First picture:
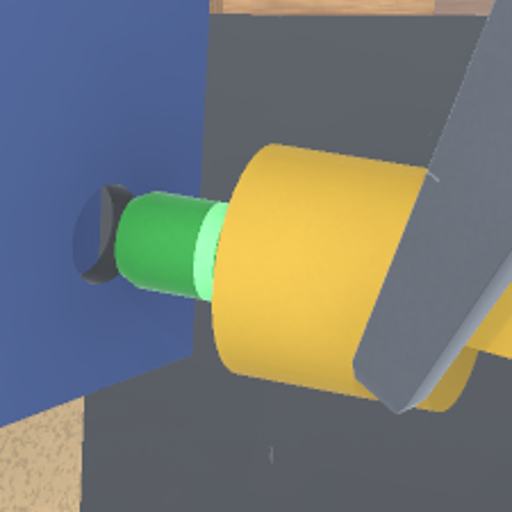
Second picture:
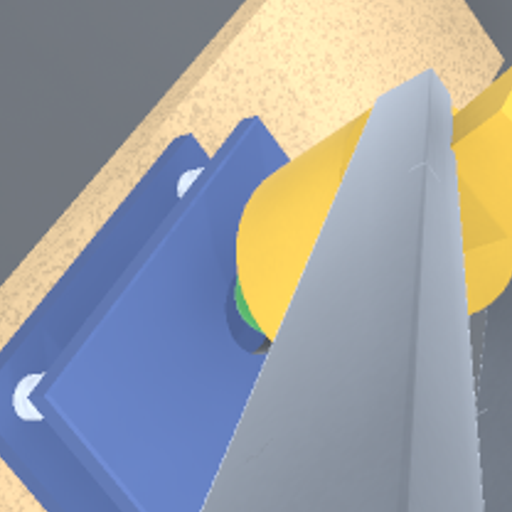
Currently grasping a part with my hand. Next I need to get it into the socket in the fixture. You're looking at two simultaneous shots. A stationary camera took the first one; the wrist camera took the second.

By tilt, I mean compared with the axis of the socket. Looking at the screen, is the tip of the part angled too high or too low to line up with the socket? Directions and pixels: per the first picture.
Too low
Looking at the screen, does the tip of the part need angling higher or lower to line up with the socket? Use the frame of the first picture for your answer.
Higher
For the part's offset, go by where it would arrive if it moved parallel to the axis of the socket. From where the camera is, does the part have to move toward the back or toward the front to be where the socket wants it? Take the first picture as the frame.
front
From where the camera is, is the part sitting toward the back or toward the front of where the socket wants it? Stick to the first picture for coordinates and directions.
back
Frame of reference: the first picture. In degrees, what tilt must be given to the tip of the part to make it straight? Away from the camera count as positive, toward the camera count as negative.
+14°
